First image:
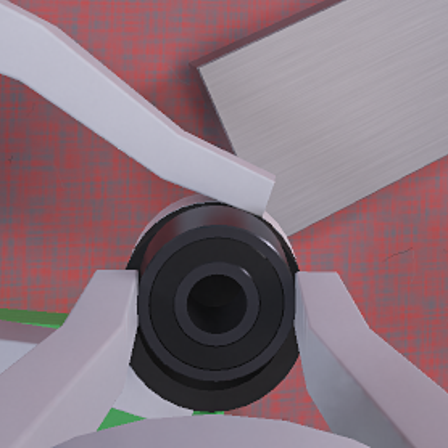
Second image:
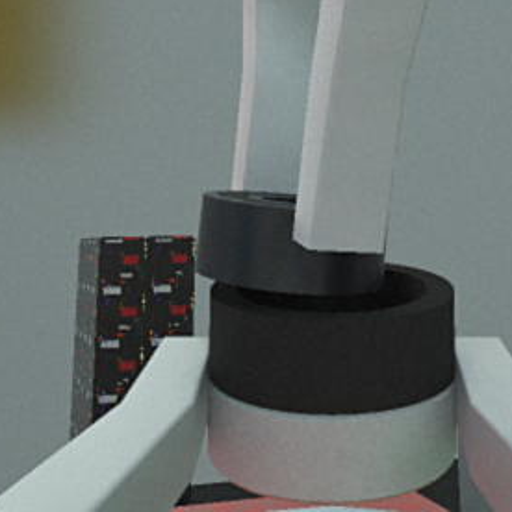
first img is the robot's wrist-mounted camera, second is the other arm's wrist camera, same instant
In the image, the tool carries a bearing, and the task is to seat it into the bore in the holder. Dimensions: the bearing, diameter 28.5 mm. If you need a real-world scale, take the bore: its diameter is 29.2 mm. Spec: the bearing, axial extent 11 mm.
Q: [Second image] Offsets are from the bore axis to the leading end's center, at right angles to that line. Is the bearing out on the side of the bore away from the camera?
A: No
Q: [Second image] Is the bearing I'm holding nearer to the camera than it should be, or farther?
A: It's nearer than it should be.
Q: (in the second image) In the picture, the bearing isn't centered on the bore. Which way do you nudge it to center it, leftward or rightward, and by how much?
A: Rightward, 6.6 mm
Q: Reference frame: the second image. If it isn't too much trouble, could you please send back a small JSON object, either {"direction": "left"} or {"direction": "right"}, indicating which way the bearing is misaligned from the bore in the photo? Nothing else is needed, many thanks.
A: {"direction": "left"}
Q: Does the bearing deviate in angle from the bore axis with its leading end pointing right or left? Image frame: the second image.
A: Left
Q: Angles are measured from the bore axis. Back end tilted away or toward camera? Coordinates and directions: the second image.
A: away
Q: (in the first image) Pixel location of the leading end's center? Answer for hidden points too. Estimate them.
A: (214, 279)
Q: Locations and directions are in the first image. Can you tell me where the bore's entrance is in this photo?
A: (211, 312)
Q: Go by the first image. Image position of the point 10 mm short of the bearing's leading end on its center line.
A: (216, 301)
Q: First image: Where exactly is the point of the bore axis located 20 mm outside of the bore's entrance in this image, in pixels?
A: (210, 350)
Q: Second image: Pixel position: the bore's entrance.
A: (332, 286)
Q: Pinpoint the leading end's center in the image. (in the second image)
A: (288, 276)
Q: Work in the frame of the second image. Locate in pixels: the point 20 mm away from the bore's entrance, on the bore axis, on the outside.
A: (332, 154)
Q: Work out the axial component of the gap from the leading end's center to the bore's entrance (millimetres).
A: 1.9 mm
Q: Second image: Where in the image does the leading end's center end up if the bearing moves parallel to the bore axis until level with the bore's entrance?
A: (288, 289)
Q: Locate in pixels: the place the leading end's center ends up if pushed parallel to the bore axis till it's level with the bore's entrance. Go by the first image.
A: (214, 276)
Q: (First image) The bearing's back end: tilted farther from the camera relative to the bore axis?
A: Yes
